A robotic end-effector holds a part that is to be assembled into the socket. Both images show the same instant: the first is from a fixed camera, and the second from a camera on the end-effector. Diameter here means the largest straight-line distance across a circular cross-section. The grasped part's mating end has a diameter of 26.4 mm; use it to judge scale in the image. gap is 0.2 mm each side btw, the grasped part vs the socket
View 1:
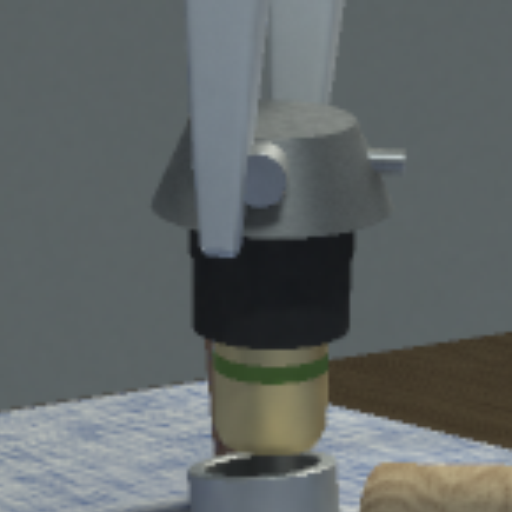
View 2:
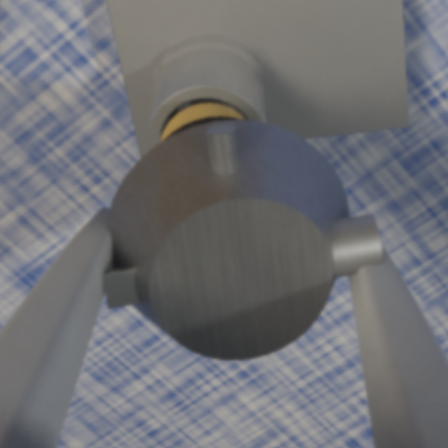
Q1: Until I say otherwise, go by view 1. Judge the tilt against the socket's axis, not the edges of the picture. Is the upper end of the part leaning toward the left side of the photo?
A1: No
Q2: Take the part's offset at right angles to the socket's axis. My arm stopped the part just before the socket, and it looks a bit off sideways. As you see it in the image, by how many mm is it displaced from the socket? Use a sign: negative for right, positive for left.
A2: -2.4 mm
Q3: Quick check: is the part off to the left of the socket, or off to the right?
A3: It's off to the right.
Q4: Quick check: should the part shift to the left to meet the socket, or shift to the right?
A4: It should shift to the left.
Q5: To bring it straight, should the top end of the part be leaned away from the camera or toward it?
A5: Lean it 9 degrees away from the camera.
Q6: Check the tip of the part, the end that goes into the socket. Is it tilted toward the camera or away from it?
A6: Away from it
